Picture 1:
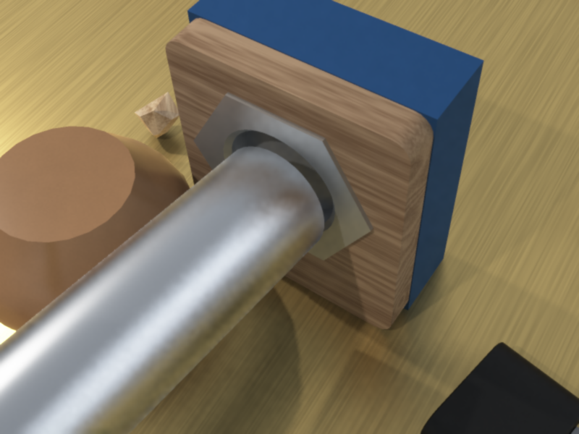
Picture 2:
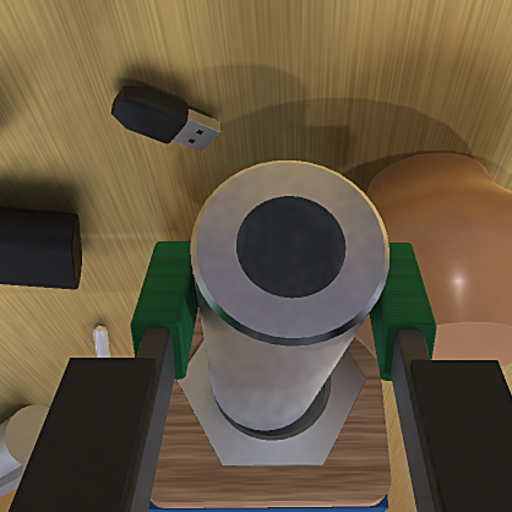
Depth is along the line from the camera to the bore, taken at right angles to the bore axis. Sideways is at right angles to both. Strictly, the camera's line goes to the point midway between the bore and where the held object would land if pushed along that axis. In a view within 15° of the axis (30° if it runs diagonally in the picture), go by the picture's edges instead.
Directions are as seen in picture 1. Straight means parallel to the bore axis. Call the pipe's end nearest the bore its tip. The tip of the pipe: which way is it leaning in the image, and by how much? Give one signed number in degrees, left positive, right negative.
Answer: -5°
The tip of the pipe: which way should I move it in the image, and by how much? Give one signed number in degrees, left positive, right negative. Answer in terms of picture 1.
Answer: 5°
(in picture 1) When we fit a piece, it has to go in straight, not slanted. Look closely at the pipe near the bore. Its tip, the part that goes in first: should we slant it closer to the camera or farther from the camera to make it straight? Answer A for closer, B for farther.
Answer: A
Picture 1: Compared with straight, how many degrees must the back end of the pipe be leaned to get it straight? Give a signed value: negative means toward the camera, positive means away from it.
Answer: +6°
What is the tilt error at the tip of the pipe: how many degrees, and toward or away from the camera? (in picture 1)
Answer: 6° away from the camera
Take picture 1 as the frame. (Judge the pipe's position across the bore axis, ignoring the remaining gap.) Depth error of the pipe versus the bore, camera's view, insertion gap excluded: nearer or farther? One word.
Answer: nearer
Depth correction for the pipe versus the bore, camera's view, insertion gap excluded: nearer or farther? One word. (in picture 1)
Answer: farther
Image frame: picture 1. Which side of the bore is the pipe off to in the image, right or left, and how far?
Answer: Right, 2 mm
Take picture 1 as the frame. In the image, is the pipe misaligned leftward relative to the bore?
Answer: No
